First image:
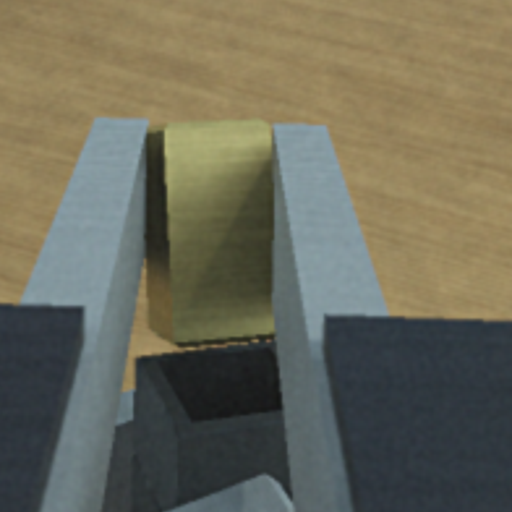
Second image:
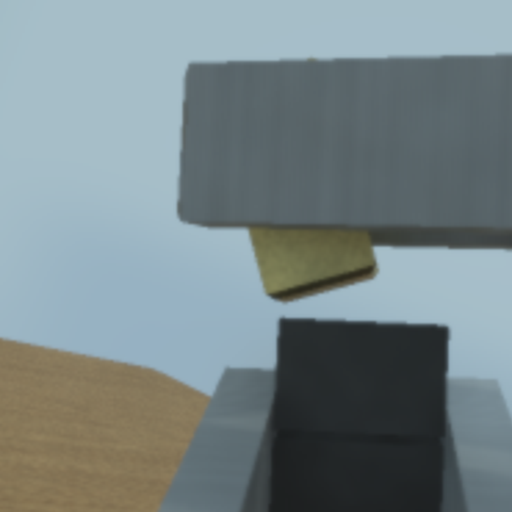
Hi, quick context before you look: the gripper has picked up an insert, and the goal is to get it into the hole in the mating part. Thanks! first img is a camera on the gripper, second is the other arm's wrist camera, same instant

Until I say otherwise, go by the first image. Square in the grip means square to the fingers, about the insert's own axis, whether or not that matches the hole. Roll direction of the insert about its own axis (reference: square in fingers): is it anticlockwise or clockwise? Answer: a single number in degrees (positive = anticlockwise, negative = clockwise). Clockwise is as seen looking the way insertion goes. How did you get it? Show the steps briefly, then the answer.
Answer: Across its tip, its midline runs from [167, 341] to [258, 333]
Square in the fingers, that would run from [166, 339] to [260, 335]
So it's rolled about 16° anticlockwise
=> +16
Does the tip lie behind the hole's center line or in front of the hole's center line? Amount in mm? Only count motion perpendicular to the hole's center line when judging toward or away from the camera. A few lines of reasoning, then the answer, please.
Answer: The first image: tip at [213, 337], hole at [233, 382]
The second image: tip at [326, 289], hole at [364, 321]
Let g be the gap along the axis, d the offset away from the first image's camera, and s the offset to the right in the first image
s ≈ -3.0 mm
In the first image it looks 5.9 mm out along the axis: 0.88 g + 0.47 d = 5.9
In the second image it looks -5.4 mm across the axis (right is positive): -0.94 d + 0.34 s = -5.4
Solving: g = 4.2 mm, d = 4.7 mm
=> 4.7 mm behind
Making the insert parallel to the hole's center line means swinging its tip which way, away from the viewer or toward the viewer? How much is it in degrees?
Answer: 17° away
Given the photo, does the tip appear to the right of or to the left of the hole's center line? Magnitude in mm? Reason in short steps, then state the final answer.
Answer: Tip at [213, 337], hole at [233, 382]
Gap along the axis ≈ 4.3 mm
Pushed straight in, it lands at [212, 365]
Its miss has a component of 21.3 px to the left
Scale that way ≈ 7.16 px/mm
Offset = 21.3 / 7.16 = 3.0 mm
=> 3.0 mm left
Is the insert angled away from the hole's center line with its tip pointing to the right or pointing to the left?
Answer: Right
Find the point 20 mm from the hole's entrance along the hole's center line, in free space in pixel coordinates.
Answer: [238, 245]
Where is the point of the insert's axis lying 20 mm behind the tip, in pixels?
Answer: [206, 194]
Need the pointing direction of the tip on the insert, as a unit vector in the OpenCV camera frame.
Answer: [0.05, 0.99, -0.11]
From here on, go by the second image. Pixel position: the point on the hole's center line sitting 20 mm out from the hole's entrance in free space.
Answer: [370, 179]
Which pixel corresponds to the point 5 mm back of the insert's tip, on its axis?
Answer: [317, 254]
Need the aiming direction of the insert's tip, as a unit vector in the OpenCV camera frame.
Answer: [0.26, 0.96, -0.06]
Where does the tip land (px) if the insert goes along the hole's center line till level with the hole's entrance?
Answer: [325, 320]
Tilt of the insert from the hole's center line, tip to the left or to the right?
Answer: Right
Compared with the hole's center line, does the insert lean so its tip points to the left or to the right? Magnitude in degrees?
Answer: 18° right
